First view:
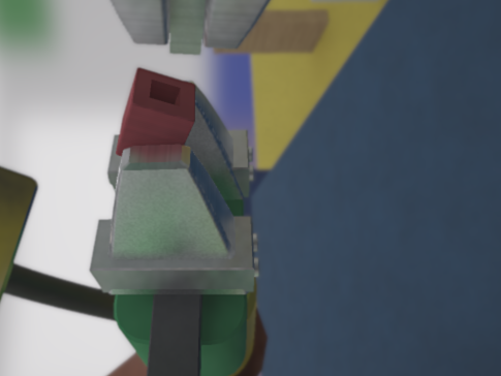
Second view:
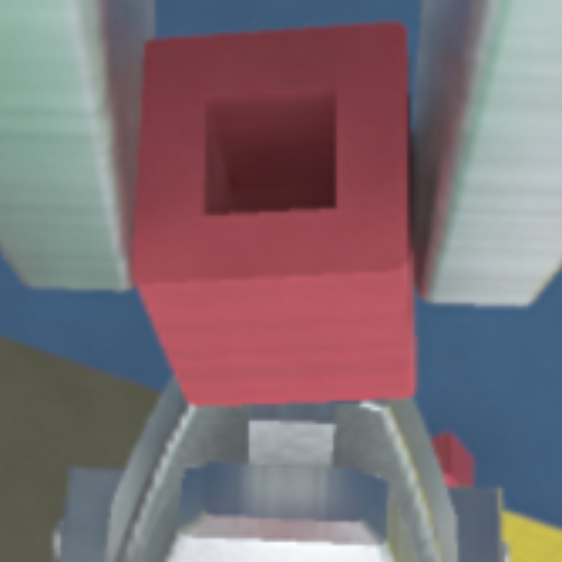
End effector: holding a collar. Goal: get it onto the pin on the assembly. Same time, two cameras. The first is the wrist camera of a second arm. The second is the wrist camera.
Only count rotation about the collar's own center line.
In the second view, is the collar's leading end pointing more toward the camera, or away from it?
away
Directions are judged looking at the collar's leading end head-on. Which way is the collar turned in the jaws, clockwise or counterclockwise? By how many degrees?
1° clockwise
